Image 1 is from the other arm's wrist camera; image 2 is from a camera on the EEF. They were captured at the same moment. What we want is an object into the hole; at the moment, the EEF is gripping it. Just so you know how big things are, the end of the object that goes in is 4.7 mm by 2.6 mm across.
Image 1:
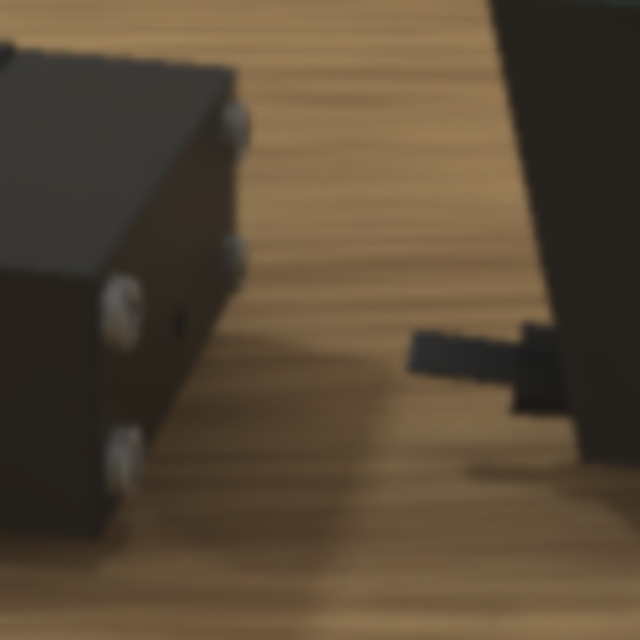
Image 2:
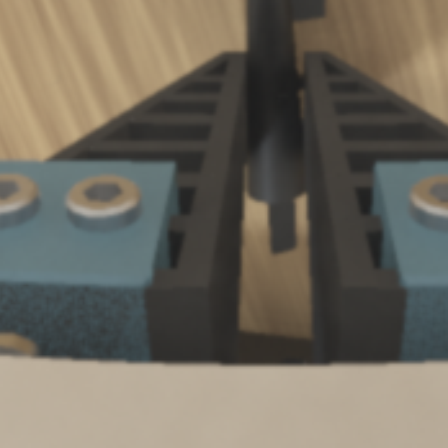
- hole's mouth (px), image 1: [179, 323]
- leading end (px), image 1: [408, 355]
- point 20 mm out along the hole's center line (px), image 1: [373, 342]
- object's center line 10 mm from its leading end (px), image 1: [506, 366]
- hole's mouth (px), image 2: [292, 364]
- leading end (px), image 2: [281, 249]
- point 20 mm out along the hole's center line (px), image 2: [292, 273]
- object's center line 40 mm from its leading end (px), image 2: [269, 13]
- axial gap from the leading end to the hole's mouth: 23 mm
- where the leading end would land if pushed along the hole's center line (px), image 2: [282, 356]
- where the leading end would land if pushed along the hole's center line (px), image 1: [184, 332]
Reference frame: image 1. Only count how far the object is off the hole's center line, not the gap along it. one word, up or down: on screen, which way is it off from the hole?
down
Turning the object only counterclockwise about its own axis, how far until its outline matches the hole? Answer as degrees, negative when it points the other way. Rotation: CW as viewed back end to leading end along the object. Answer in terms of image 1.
-36
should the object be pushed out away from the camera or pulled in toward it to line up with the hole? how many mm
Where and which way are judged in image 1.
pulled in toward the camera, 3 mm
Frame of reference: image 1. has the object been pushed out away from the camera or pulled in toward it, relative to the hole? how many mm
pushed out away from the camera, 3 mm
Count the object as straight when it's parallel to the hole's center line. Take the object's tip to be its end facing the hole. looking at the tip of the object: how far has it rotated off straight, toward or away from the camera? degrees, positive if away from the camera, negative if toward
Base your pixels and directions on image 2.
-2°
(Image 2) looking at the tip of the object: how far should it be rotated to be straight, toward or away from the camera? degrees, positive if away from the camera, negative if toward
+2°
